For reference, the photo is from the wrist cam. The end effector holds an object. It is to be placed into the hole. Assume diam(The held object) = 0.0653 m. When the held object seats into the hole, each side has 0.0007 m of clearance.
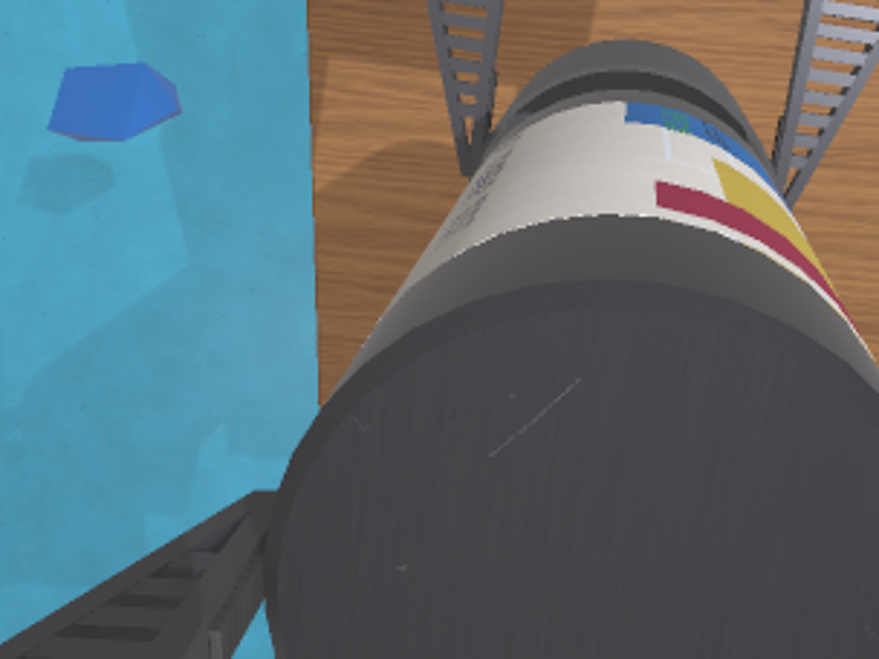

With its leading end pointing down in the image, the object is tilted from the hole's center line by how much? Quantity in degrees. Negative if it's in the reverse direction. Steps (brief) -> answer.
Leading end at (621, 253)
50 mm back along its center line: (617, 338)
If it were straight, that would be at (617, 338)
The difference has a component of 0.0 px down in the image
At about 6.01 px/mm, that's 0.0 / 6.01 = 0.0 mm
Its tail end leans asin(0.0 / 50) = 0° that way
=> 0
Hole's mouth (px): (621, 225)
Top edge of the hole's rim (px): (623, 70)
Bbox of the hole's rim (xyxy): [469, 70, 775, 368]
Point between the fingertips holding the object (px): (609, 525)
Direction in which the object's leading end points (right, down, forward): [0.07, -0.30, 0.95]
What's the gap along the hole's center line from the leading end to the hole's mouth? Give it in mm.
Unclear from nearly end-on: probably 19 to 45 mm. A side view would help.
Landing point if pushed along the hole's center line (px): (622, 225)
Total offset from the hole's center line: 0.3 mm
